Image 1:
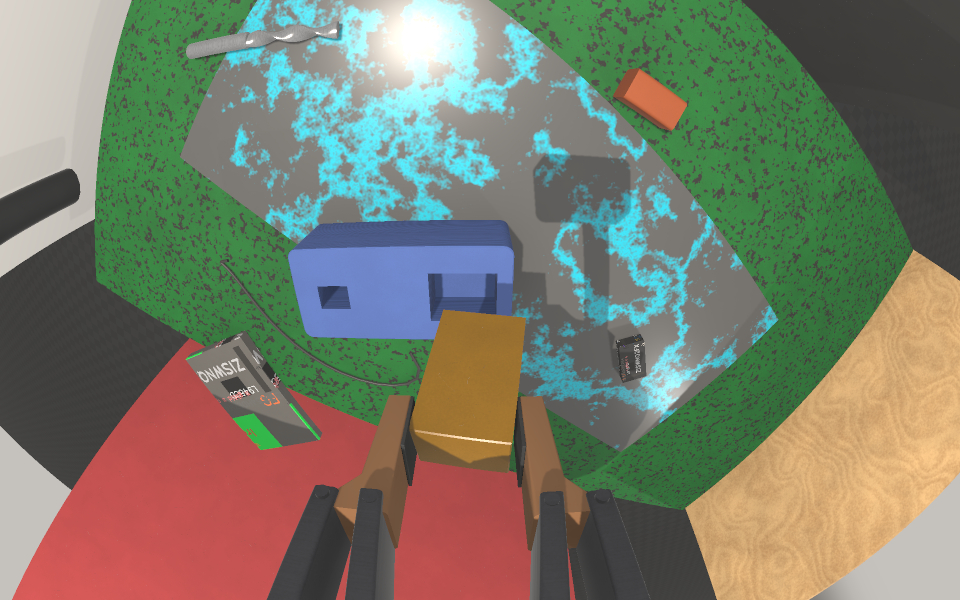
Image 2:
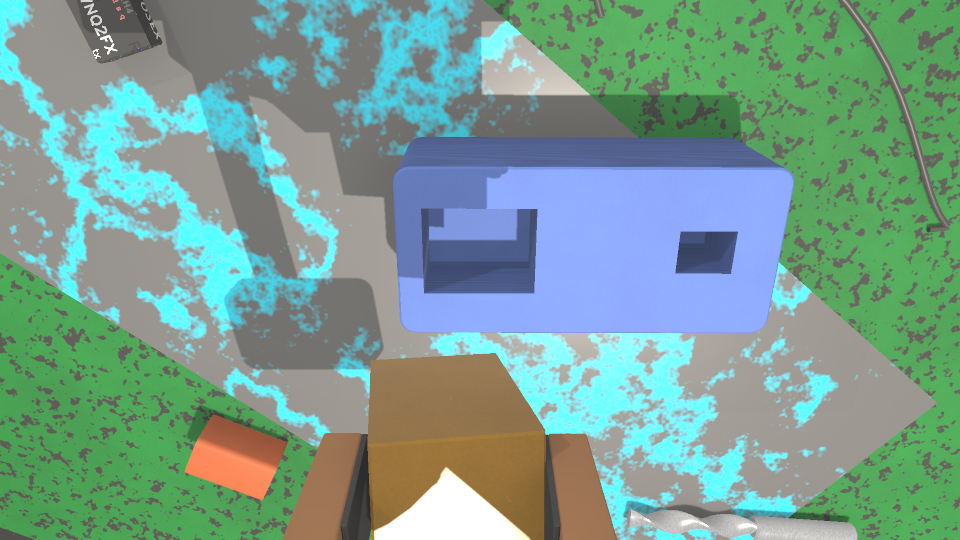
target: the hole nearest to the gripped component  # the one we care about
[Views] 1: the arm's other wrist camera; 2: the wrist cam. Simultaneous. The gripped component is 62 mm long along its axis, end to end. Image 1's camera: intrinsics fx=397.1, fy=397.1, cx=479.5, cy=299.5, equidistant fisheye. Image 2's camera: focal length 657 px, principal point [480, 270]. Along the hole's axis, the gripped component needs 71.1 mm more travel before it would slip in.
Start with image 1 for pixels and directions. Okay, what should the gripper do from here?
Swing the gripped component's back end 8° to the right and 15° nearer to the camera, pivoting on its leading end. Shift the gripped component 12.4 mm to the left and 20.6 mm further from the camera. Then slide it straight in.
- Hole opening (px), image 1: [462, 297]
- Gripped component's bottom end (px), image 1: [484, 333]
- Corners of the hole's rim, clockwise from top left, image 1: [427, 273], [497, 273], [496, 321], [430, 320]
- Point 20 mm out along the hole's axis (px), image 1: [461, 313]
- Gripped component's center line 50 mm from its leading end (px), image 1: [466, 427]
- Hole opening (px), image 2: [479, 252]
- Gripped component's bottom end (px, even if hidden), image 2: [435, 401]
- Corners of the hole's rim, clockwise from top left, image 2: [421, 208], [537, 208], [534, 293], [423, 293]
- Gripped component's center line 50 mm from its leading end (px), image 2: [453, 477]
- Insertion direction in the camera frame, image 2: [0.00, -0.39, 0.92]
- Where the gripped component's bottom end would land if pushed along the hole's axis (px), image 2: [446, 299]
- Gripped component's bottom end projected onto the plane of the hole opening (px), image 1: [483, 269]
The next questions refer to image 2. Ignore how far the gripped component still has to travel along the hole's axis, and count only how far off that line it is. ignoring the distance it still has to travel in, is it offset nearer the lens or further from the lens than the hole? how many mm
further from the lens, 21.0 mm
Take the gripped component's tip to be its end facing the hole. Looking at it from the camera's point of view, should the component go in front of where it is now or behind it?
front
